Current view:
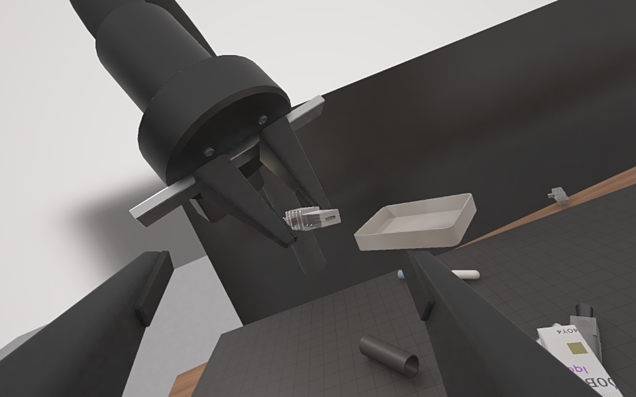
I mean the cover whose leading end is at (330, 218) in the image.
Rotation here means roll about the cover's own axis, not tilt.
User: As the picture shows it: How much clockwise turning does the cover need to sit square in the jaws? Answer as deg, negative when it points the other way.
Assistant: -24
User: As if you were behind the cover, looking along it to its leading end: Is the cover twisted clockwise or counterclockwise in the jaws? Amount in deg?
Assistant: 24 degrees counterclockwise
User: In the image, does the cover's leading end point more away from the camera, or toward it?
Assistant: toward
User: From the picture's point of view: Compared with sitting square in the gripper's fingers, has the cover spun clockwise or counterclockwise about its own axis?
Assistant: clockwise
